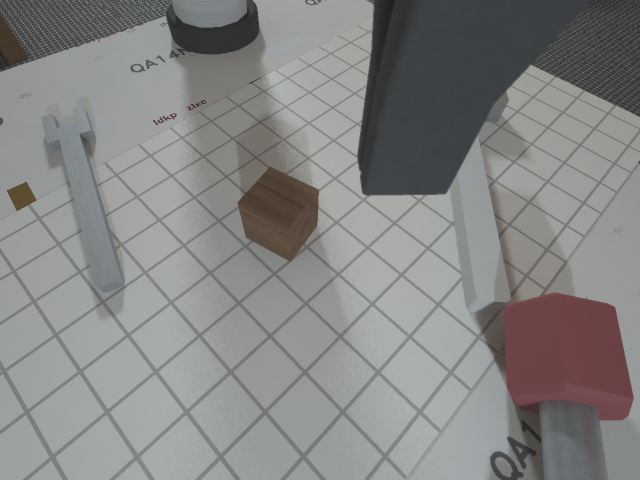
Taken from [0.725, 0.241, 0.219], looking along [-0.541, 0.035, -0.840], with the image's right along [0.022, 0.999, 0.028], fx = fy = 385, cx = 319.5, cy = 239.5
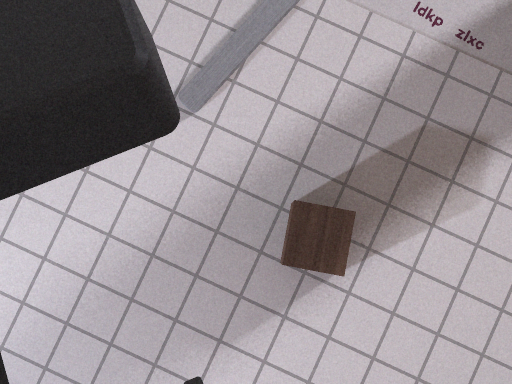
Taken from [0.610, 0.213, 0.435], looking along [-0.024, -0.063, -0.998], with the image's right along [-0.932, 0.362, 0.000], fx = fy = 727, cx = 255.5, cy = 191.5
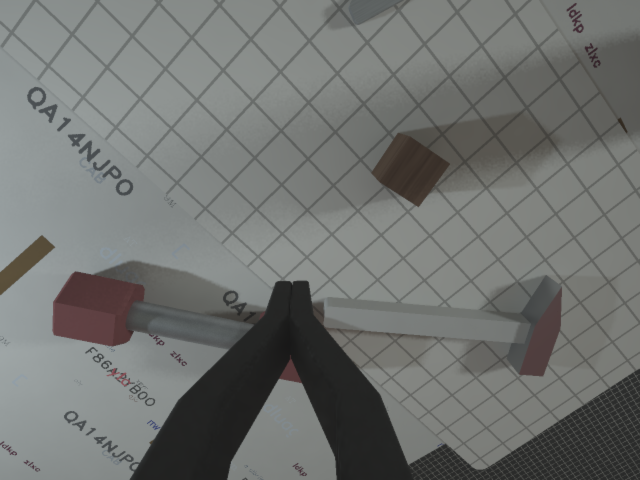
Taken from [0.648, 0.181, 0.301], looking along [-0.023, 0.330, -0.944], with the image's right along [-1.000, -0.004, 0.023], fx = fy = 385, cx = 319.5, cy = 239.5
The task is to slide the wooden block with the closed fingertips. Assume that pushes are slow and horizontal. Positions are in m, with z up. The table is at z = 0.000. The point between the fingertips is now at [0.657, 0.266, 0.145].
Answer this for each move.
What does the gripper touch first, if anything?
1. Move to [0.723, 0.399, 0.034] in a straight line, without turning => Nothing
